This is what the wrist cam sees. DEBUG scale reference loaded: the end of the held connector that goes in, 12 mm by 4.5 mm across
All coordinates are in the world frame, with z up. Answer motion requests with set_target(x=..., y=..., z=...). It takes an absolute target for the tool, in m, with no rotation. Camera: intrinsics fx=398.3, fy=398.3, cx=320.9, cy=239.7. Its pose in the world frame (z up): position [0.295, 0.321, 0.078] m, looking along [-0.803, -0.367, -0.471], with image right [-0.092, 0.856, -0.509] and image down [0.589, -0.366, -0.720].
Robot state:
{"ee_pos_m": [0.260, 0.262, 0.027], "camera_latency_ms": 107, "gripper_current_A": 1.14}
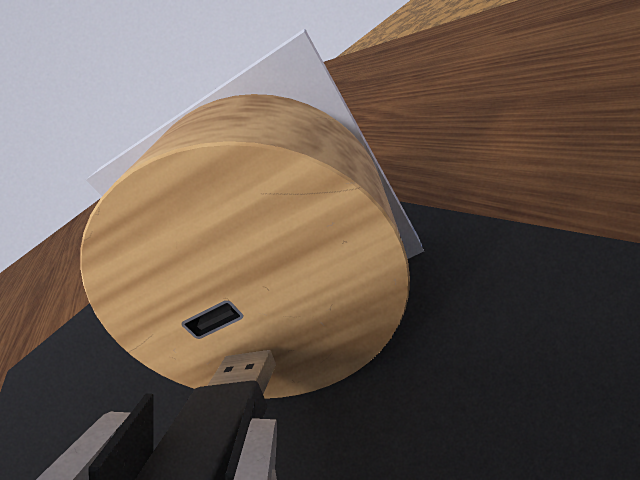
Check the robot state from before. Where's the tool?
[0.260, 0.262, 0.027]
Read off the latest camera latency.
107 ms
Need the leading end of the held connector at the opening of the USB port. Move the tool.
set_target(x=0.259, y=0.261, z=0.041)
